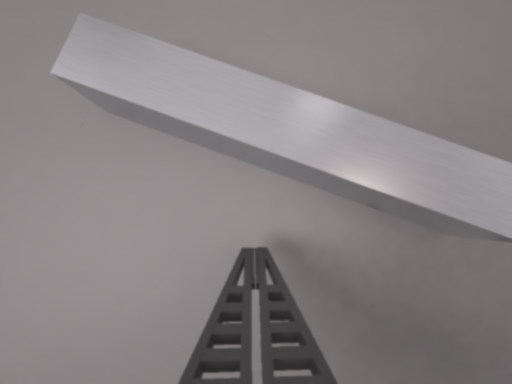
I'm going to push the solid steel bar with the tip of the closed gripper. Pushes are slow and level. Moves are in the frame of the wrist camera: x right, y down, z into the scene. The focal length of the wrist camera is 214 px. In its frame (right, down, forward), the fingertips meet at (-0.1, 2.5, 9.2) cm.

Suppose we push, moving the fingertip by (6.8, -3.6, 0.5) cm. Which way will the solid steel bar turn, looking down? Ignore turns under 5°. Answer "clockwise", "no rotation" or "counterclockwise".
counterclockwise

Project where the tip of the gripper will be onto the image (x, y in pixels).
(406, 168)

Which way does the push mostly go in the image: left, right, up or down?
right

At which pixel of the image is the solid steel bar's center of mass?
(287, 138)

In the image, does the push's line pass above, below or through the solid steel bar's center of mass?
Below it
